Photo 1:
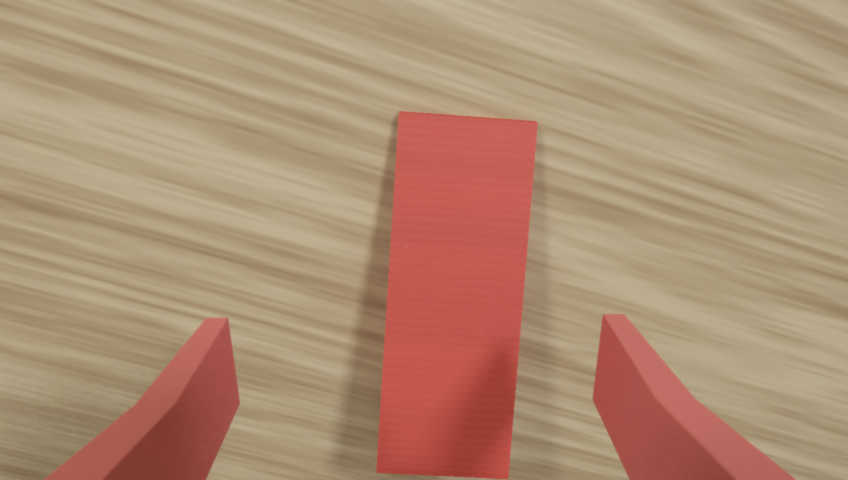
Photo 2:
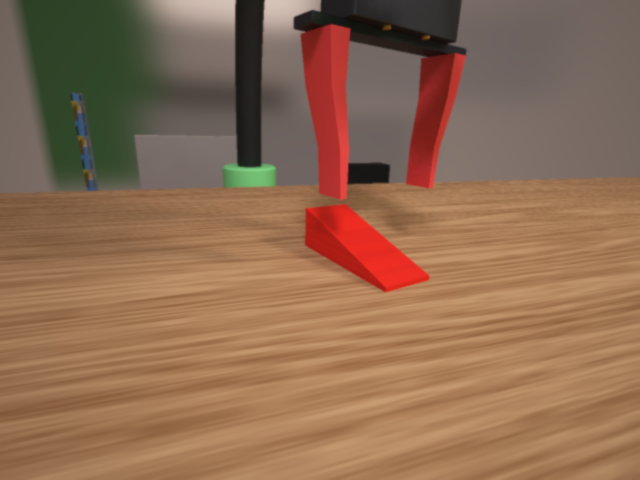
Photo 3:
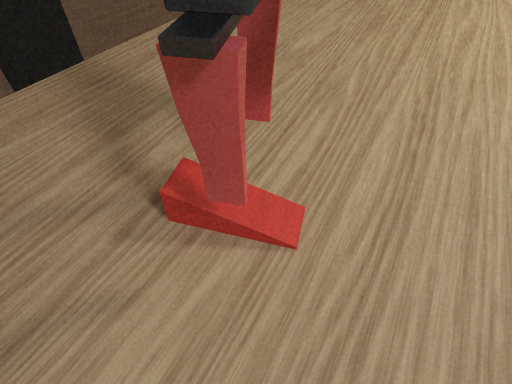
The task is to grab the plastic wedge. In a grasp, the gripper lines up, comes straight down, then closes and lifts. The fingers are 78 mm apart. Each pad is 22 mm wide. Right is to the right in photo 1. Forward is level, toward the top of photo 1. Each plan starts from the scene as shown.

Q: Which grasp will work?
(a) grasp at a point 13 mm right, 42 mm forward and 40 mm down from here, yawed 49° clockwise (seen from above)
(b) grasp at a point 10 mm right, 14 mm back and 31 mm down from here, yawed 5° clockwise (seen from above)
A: (b)

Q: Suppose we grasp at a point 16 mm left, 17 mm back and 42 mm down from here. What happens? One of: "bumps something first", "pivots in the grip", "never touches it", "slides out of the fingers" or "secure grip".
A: bumps something first

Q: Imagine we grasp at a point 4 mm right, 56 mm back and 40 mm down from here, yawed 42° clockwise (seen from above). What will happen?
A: It slips out as the fingers close.
